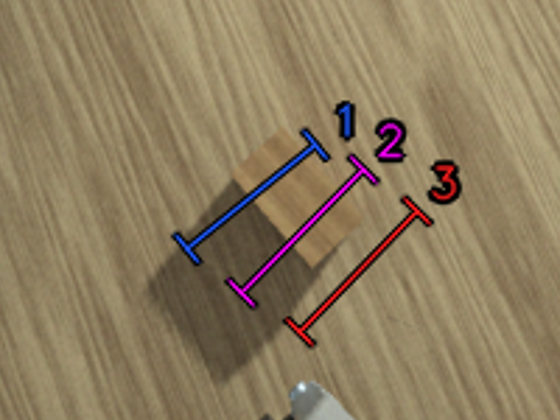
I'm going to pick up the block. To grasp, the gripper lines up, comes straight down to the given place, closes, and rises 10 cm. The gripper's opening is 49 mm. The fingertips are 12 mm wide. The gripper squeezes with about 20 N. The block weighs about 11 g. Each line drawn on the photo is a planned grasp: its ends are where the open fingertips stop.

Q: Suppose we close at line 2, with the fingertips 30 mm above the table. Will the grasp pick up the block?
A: No.
